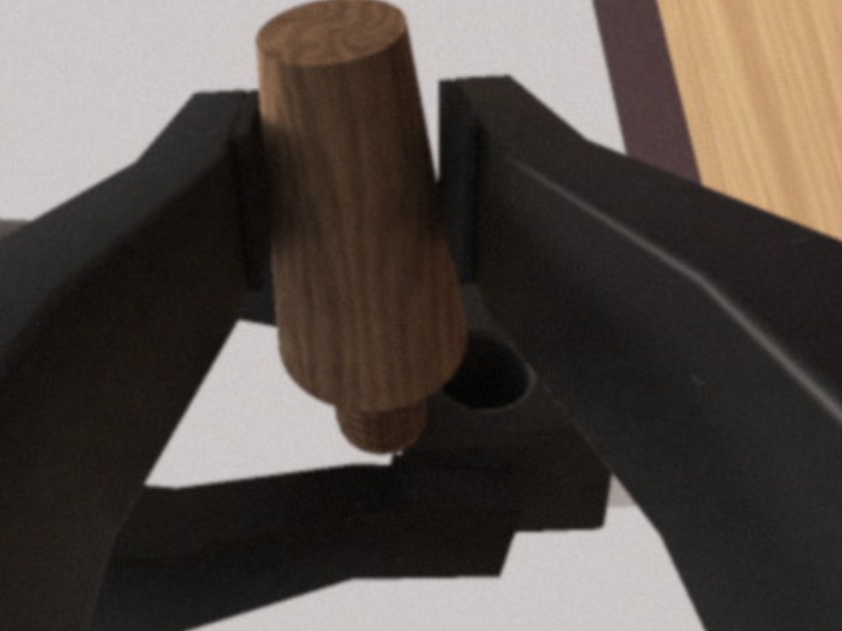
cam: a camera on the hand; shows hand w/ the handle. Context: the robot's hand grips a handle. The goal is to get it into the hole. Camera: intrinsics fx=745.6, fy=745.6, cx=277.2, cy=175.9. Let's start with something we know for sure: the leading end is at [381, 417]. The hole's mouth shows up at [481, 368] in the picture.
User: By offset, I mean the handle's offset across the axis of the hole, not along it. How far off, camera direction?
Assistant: 10.9 mm too close to the camera.
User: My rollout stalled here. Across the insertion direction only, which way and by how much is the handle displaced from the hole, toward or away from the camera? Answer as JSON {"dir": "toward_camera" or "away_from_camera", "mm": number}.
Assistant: {"dir": "toward_camera", "mm": 10.9}
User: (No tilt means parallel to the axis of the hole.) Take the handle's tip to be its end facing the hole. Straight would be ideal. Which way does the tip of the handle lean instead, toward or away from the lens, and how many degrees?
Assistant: Away from the lens, 2°
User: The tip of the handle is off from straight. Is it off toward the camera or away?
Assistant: away
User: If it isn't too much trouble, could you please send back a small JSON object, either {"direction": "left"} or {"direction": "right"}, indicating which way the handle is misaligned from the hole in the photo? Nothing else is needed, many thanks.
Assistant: {"direction": "left"}
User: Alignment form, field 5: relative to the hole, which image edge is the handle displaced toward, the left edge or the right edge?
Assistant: Left edge
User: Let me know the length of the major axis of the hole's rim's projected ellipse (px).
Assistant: 96
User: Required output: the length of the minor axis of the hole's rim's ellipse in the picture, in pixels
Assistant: 71
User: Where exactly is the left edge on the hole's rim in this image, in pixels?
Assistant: [434, 369]
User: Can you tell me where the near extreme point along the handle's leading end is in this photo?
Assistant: [381, 454]
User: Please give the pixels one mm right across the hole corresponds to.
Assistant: 5.6
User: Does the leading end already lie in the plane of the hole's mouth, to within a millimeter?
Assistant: Yes
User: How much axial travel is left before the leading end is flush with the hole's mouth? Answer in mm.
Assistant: 0.4 mm
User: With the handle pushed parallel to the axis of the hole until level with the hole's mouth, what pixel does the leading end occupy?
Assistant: [381, 418]
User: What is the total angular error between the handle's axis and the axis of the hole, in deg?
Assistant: 2
